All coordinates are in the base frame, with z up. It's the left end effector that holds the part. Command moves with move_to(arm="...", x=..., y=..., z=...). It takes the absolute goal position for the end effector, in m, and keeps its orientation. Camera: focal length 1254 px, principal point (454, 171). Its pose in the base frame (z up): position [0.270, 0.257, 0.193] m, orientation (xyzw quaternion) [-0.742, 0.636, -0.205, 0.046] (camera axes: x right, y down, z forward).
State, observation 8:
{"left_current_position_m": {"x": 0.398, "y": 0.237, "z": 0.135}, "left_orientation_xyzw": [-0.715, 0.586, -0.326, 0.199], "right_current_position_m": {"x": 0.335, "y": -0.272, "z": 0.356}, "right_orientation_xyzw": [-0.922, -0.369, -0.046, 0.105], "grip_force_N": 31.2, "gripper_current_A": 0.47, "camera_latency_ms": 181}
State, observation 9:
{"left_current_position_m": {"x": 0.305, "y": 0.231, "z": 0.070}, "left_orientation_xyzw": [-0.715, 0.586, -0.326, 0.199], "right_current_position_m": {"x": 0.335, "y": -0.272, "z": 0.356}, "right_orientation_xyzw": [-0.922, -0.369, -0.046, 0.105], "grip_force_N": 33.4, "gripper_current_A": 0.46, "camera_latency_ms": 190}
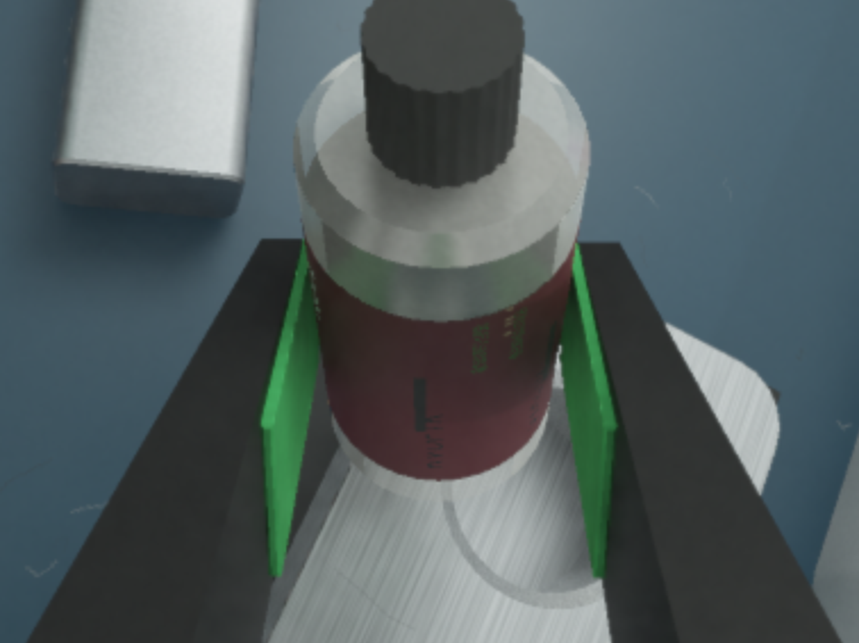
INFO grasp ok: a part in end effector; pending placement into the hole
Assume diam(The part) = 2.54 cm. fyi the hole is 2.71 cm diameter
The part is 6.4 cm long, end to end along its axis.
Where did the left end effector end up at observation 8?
{"x": 0.398, "y": 0.237, "z": 0.135}
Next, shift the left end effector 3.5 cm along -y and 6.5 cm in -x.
move_to(arm="left", x=0.240, y=0.196, z=0.070)
